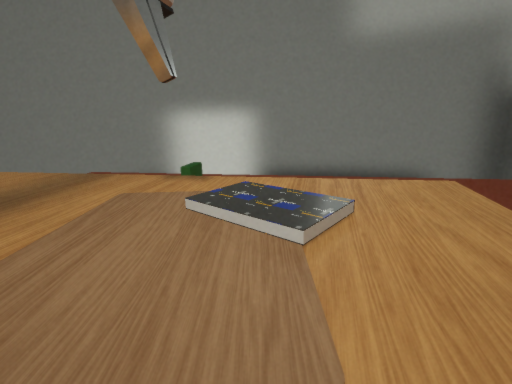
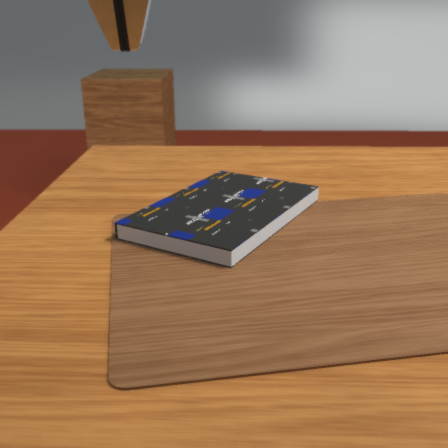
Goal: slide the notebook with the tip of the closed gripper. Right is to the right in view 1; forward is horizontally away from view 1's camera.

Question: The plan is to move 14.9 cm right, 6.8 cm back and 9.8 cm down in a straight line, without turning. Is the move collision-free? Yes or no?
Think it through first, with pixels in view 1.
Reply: Path of the gripper's tip: (168, 80) to (314, 176)
Height above the table: 13.2 cm to 3.3 cm
Nothing is in the way.
Answer: Yes
